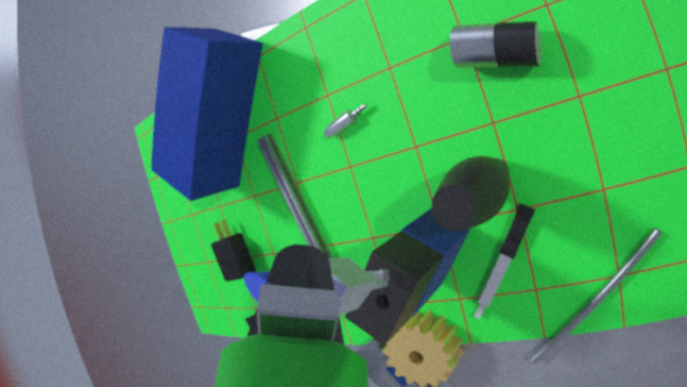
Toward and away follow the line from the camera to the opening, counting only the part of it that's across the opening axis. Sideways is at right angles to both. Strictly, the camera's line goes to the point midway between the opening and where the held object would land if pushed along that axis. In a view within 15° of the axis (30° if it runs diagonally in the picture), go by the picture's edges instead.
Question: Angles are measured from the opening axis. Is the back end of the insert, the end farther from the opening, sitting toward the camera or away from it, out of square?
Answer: Toward the camera
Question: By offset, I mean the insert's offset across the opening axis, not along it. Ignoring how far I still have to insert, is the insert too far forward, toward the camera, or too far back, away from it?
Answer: It's too far forward.
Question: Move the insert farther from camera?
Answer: Yes
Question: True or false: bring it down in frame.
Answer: True
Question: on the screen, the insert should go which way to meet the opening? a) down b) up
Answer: a
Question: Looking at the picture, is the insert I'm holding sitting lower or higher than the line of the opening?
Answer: higher
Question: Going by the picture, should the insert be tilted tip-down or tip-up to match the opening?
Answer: tip-up
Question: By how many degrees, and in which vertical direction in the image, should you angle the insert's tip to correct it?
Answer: 8° up
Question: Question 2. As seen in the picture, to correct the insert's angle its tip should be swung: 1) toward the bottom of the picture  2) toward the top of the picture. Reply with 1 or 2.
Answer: 2
